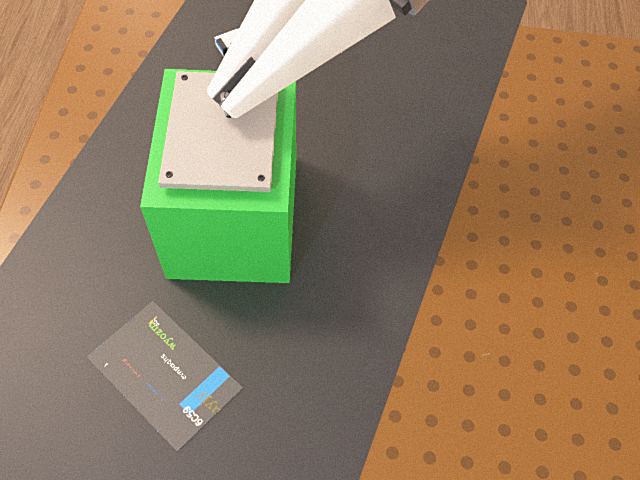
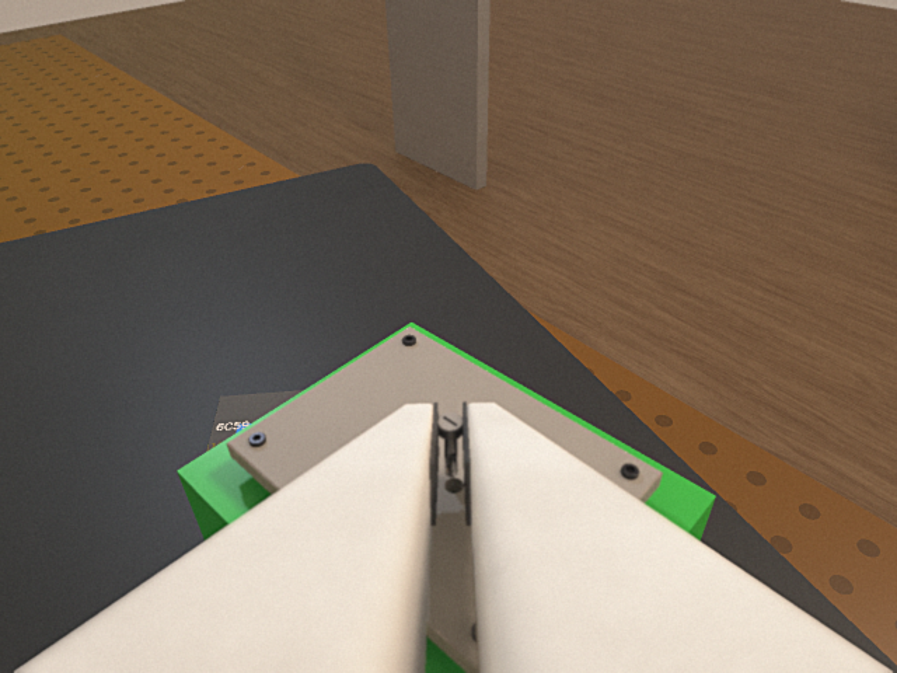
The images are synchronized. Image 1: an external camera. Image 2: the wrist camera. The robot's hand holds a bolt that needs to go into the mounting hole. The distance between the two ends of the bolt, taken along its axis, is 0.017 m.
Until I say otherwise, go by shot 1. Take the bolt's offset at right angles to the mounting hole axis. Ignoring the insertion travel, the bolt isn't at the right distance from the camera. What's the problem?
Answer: It's too close to the camera.
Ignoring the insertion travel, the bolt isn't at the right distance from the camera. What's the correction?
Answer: Move it farther from the camera.
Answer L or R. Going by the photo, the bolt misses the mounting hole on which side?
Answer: L
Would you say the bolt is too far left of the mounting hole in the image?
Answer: Yes
